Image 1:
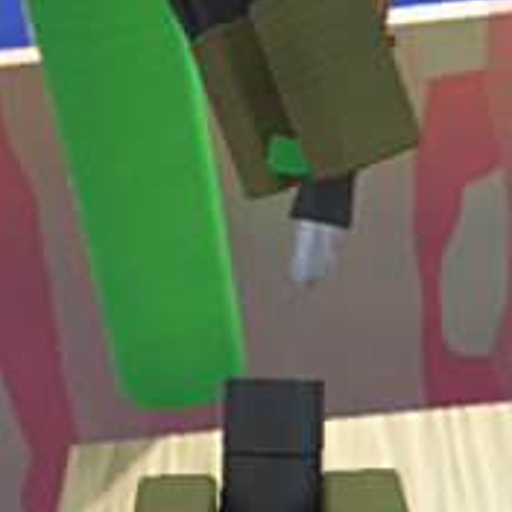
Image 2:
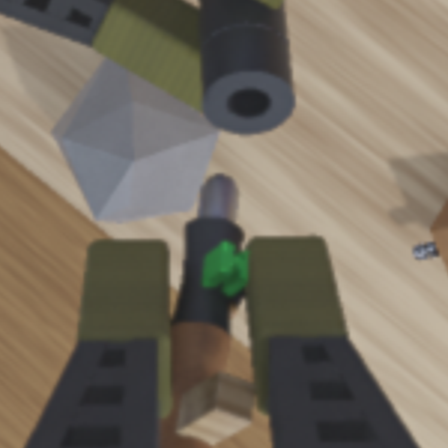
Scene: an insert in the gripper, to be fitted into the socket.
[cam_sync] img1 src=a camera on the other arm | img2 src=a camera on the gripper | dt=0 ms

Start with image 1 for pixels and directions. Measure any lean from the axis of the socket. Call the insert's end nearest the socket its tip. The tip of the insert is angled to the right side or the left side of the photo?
It is angled to the left side.
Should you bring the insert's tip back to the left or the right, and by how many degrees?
The right, 9.8°
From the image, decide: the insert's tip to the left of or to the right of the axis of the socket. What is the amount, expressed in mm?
right, 3.7 mm
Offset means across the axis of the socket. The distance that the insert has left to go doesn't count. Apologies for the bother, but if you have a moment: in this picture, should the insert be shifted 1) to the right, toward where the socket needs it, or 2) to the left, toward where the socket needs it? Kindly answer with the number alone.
2
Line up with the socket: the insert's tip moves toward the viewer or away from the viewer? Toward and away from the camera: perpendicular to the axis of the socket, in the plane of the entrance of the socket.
away
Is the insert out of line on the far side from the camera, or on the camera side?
On the camera side, 2.6 mm.
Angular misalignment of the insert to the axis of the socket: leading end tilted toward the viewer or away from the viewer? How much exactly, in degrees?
away, 5.5°
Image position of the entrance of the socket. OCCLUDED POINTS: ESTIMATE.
(274,378)
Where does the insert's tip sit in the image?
(307,286)
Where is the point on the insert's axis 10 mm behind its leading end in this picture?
(323,202)
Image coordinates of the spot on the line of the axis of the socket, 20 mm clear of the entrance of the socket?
(278,212)
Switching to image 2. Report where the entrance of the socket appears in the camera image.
(248,104)
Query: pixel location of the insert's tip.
(221,181)
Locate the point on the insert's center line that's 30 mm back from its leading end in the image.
(189,406)
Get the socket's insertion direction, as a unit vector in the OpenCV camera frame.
[-0.02, -0.70, 0.72]
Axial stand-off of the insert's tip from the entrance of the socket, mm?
11.1 mm
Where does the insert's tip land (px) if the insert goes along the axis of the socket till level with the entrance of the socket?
(218,116)
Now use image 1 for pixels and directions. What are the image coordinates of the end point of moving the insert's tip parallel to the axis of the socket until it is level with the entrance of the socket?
(305,379)
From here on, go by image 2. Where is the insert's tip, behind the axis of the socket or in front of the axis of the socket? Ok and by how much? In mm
behind, 2.0 mm
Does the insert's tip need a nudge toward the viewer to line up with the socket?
yes
